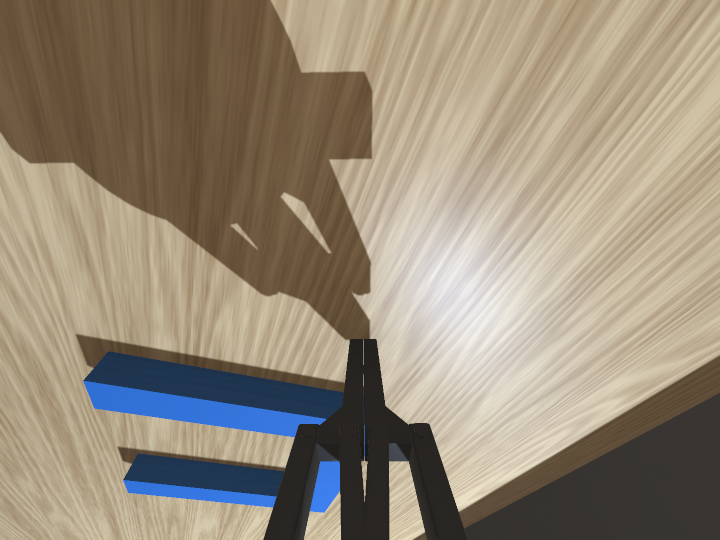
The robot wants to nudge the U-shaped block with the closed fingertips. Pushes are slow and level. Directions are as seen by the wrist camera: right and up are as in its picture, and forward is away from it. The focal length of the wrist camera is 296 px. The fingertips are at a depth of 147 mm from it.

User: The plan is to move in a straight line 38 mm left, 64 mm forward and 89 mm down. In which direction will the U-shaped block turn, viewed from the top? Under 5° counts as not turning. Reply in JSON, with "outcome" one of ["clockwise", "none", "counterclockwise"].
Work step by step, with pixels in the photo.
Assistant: The push goes from (363, 348) to (308, 449).
In the photo, it goes mostly down.
The center of mass is at (264, 454).
The push's line passes right of the center of mass.
Pushing down, right of the center of mass, turns it clockwise.
Answer: {"outcome": "clockwise"}

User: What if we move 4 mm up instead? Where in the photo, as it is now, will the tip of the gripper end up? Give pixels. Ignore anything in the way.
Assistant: (363, 340)
